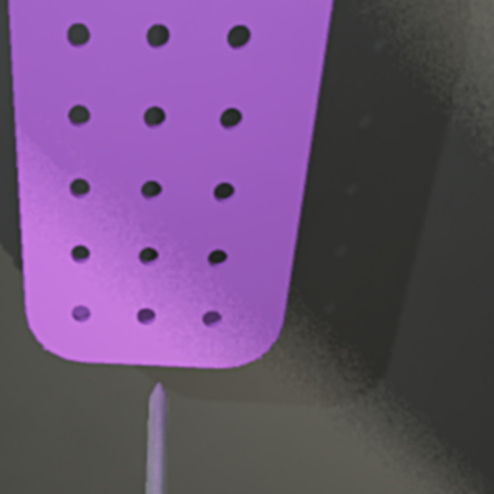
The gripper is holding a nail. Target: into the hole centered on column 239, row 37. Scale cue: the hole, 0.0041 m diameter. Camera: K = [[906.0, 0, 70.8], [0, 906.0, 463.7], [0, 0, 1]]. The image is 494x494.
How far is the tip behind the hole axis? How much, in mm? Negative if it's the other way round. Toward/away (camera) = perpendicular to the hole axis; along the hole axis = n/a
41.8
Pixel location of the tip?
[159, 383]
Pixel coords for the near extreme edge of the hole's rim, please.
[239, 24]
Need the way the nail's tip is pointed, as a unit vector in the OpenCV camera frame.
[0.09, -0.64, 0.77]
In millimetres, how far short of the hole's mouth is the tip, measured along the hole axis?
Hard to tell when looking along the axis: probably 29 to 48 mm. A side view would settle it.
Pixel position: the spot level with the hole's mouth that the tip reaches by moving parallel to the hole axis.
[165, 263]
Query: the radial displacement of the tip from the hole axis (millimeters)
44.0 mm
